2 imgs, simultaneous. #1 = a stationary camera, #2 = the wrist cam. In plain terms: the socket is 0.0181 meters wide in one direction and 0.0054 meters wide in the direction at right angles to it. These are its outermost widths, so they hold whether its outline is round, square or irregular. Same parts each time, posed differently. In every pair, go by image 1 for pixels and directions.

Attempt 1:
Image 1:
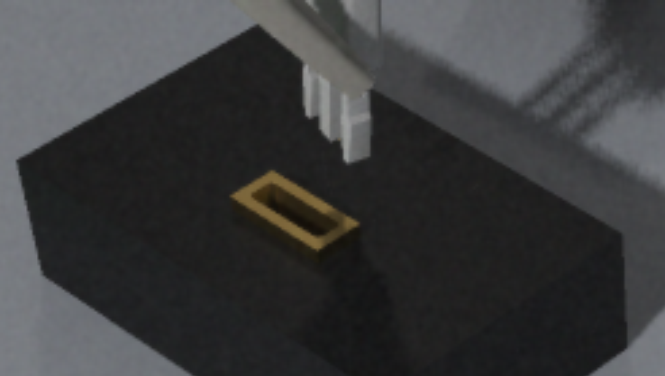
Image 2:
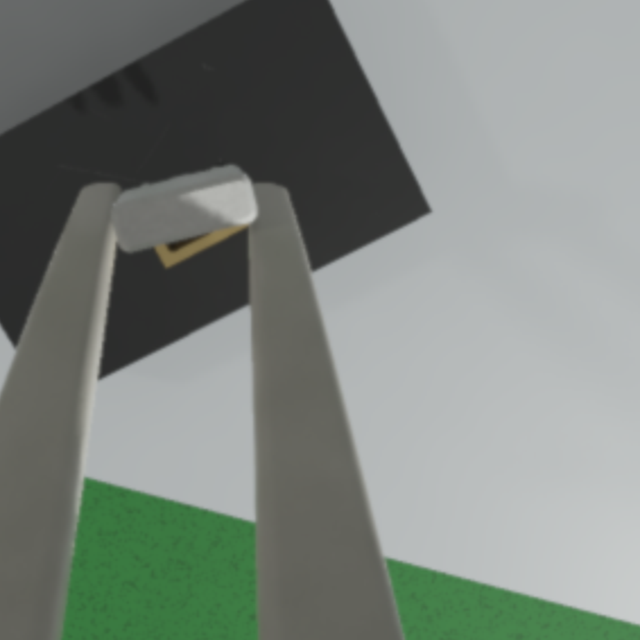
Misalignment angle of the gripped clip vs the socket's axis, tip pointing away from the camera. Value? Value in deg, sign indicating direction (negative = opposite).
3
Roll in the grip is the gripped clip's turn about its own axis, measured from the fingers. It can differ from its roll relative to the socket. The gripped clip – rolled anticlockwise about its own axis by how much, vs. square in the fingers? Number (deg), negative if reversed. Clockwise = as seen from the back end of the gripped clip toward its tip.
14
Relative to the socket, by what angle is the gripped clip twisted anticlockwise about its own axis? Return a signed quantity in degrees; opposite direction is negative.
-14
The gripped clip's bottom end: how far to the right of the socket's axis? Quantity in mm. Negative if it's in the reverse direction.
9.1
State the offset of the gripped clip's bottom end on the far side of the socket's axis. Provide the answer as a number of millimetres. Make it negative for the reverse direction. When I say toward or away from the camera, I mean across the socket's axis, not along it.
4.8
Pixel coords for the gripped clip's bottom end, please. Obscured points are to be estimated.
(337, 134)
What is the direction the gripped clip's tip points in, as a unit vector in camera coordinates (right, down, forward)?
[-0.10, 0.66, 0.74]

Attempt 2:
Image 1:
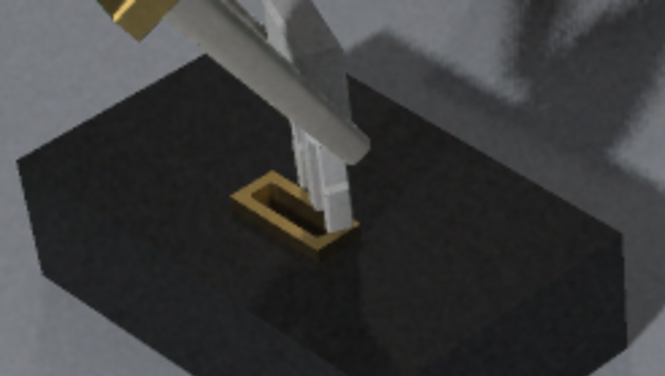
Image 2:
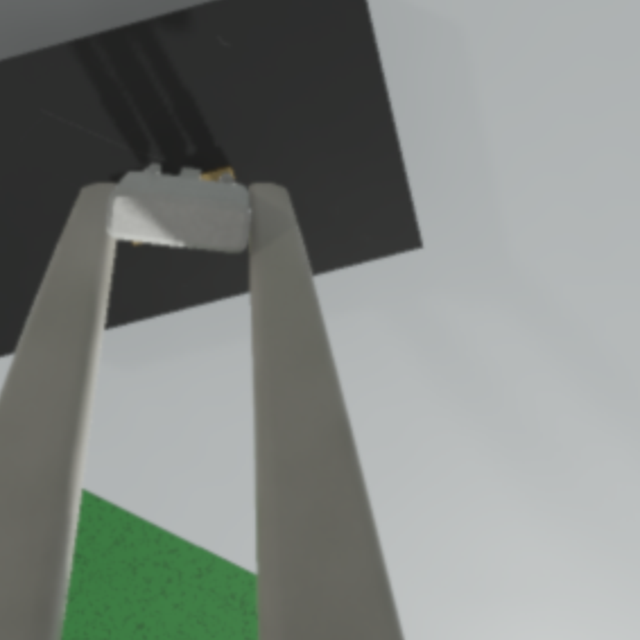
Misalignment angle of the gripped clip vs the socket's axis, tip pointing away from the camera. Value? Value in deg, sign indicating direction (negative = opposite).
0
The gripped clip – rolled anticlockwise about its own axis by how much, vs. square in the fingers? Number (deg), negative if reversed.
-7
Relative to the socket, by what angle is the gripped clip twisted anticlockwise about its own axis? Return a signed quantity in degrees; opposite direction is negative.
-22
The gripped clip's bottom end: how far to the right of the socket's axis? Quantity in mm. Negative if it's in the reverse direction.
5.6
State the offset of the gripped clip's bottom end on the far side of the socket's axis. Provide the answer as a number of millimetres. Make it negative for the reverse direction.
0.3
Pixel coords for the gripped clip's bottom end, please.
(326, 204)
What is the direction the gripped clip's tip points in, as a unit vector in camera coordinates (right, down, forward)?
[-0.01, 0.69, 0.72]

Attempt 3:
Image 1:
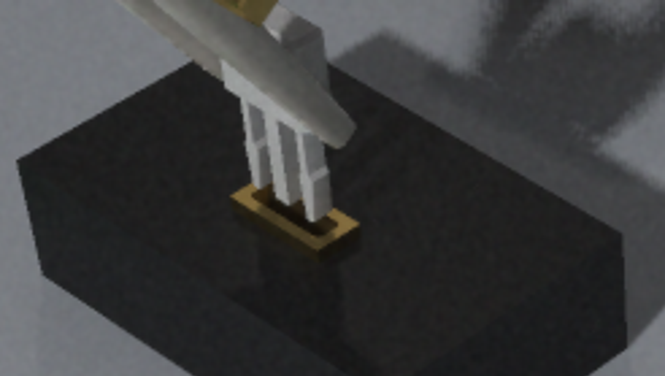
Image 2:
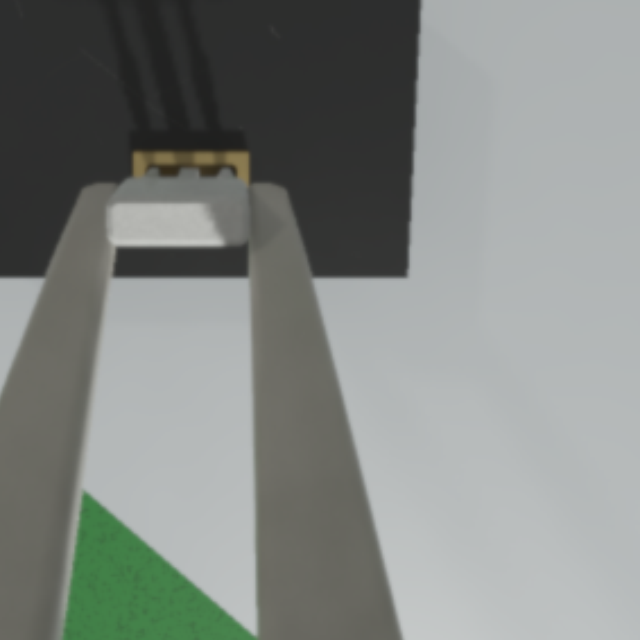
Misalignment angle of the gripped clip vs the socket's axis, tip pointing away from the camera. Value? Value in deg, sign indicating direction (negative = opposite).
0
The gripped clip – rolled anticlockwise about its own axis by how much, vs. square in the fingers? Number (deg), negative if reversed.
0
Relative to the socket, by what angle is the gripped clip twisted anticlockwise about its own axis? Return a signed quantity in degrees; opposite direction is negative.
0
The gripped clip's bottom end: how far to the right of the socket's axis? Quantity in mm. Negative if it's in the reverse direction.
0.0
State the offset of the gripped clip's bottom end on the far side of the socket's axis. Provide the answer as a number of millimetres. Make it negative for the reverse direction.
0.0
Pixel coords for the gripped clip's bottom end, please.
(292, 197)
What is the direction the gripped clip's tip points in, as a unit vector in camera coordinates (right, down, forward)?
[-0.01, 0.69, 0.72]

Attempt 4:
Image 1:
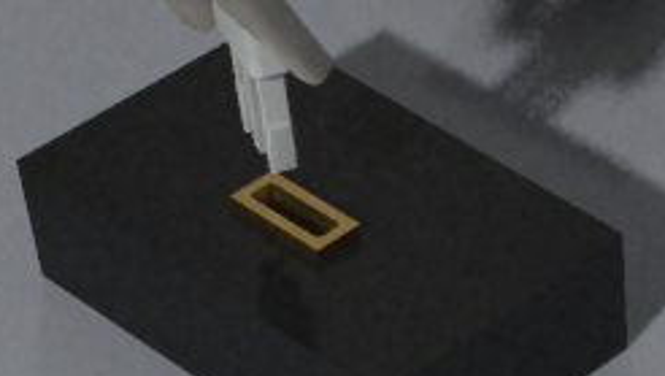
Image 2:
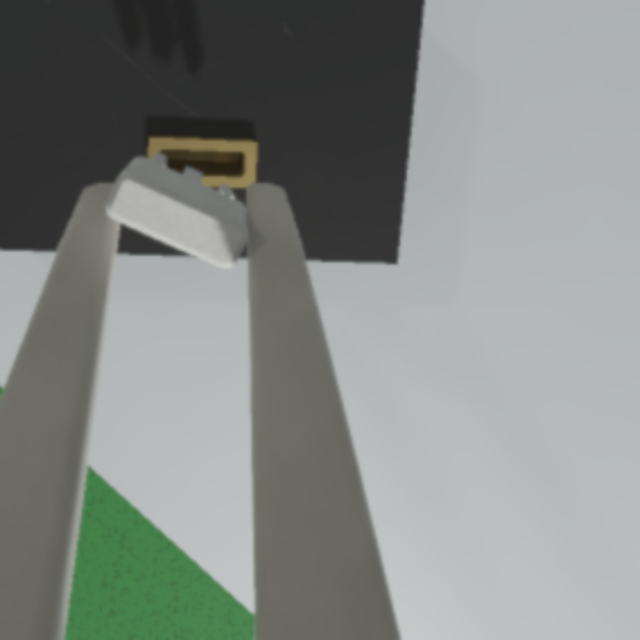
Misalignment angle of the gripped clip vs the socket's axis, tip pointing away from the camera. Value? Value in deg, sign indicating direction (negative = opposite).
-3
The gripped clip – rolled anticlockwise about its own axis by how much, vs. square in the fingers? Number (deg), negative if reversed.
-25
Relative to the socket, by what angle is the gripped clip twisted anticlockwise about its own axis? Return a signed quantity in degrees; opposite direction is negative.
-22
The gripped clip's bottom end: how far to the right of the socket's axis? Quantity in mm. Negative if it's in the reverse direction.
-2.5
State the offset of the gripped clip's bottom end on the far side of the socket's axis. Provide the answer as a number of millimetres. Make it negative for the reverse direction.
1.3
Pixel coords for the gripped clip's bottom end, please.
(270, 147)
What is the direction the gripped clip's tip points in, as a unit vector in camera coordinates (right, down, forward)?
[0.01, 0.73, 0.69]
